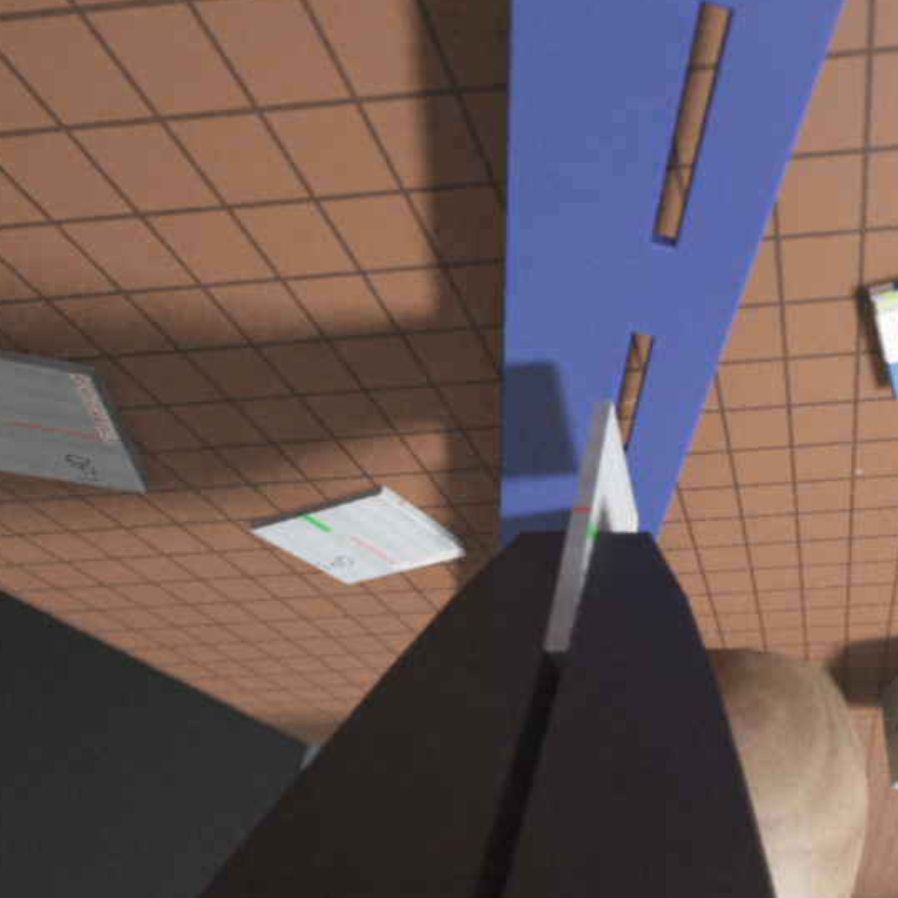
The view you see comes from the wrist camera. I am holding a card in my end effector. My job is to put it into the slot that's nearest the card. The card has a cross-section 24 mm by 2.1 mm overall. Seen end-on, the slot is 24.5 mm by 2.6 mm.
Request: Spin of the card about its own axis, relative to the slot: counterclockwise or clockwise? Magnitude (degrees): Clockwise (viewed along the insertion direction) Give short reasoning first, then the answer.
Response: Across its leading end, its midline runs from (610, 465) to (626, 465)
Matched to the slot, that would run from (610, 463) to (626, 466)
So it's rolled about 16° counterclockwise
So: 16° counterclockwise
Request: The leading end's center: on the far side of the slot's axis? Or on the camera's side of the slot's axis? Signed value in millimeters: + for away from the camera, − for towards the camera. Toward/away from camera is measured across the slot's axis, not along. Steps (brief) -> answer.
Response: Leading end at (618, 465), slot at (627, 400)
Gap along the axis ≈ 8.7 mm
Pushed straight in, it lands at (623, 414)
Its miss has a component of 14.3 px away from the camera
Scale that way ≈ 4.78 px/mm
Offset = 14.3 / 4.78 = 3.0 mm
So: 3.0
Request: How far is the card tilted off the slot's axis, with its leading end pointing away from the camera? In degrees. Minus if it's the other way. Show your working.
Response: Leading end at (618, 465)
10 mm back along its center line: (608, 527)
If it were straight, that would be at (611, 530)
The difference has a component of 2.5 px towards the camera
At about 4.25 px/mm, that's 2.5 / 4.25 = 0.6 mm
Its rear end leans asin(0.6 / 10) = 3° that way, so its leading end points away from the camera
So: 3
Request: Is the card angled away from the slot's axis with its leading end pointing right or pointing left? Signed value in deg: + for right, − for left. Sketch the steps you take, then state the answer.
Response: Leading end at (618, 465)
10 mm back along its center line: (608, 527)
If it were straight, that would be at (611, 530)
The difference has a component of 3.3 px left
At about 8.33 px/mm, that's 3.3 / 8.33 = 0.4 mm
Its rear end leans asin(0.4 / 10) = 2° that way, so its leading end points right
So: 2
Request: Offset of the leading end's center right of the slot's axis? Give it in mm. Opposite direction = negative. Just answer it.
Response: -0.3
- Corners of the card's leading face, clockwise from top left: (594, 399), (612, 399), (637, 519), (623, 519)
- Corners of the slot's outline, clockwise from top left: (631, 333), (652, 337), (624, 455), (606, 452)
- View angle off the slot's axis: 49°
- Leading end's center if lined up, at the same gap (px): (622, 451)
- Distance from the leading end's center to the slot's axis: 3.0 mm
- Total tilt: 4°
